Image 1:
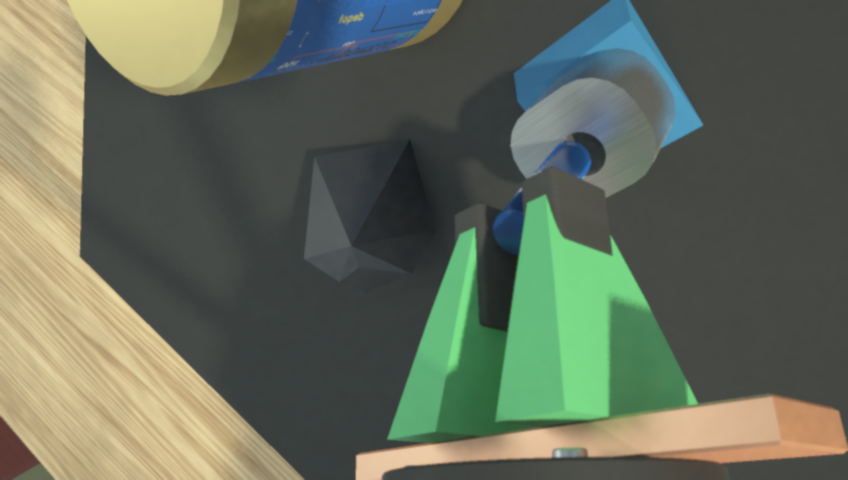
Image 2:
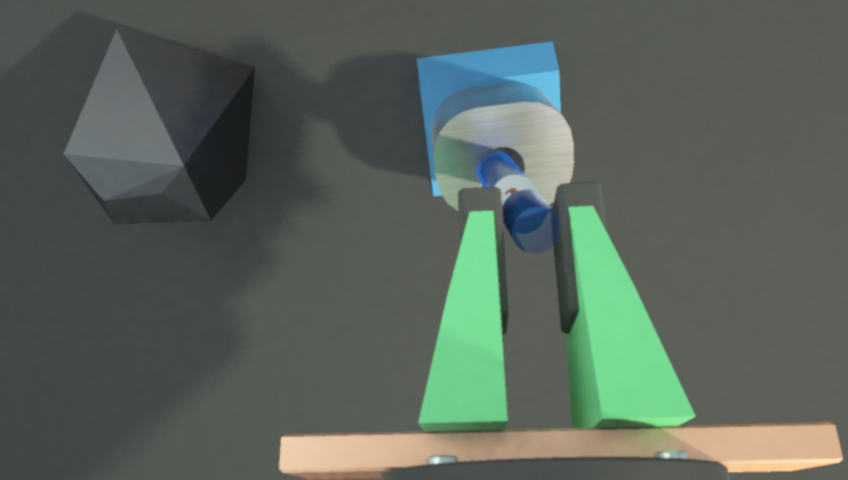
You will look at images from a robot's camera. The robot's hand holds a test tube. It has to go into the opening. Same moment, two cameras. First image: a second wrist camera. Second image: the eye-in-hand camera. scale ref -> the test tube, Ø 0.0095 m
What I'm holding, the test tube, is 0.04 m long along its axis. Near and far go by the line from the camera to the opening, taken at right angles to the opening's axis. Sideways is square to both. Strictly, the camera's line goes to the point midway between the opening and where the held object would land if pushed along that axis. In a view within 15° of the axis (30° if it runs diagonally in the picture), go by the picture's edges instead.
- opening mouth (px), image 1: [582, 154]
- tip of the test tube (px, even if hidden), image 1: [571, 158]
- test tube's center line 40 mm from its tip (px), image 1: [517, 231]
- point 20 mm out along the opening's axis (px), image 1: [554, 192]
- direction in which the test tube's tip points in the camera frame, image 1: [0.43, -0.44, 0.79]
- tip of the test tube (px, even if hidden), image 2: [494, 169]
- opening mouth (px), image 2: [501, 168]
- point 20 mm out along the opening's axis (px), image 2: [513, 198]
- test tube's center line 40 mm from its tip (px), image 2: [536, 229]
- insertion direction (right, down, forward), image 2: [-0.02, -0.42, 0.91]
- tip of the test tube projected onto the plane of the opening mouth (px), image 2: [494, 167]
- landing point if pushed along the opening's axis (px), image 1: [574, 155]
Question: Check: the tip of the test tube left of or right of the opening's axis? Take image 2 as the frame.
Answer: left
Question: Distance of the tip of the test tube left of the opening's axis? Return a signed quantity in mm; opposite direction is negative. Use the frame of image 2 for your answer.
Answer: 1.7
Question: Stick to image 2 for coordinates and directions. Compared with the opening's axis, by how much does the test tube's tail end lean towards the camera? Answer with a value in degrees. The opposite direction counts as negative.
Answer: 1
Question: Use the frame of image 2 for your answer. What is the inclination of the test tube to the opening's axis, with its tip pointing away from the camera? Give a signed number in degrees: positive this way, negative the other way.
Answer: 1
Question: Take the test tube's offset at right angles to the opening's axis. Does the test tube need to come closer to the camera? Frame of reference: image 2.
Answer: No.
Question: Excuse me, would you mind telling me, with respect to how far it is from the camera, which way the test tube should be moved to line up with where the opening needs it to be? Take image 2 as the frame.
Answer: Farther from the camera
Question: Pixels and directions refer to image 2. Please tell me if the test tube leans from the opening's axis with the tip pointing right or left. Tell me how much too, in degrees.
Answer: left, 5°
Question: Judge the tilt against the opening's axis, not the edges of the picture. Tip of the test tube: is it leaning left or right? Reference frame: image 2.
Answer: Left.
